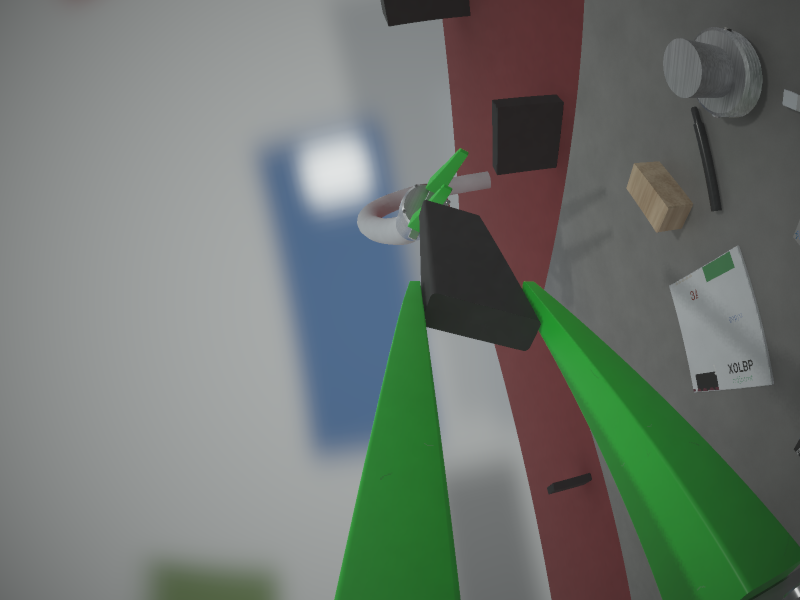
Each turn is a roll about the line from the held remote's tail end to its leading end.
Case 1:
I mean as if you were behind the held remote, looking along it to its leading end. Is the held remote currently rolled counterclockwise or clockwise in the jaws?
Clockwise

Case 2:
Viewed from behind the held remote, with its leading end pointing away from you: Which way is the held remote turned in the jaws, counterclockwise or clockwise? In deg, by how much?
15 degrees clockwise

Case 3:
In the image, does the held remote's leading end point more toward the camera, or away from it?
Away

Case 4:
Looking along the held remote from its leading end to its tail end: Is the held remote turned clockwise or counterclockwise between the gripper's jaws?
Counterclockwise

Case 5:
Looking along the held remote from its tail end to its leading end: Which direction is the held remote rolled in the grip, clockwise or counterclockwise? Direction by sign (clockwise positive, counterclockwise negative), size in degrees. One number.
15
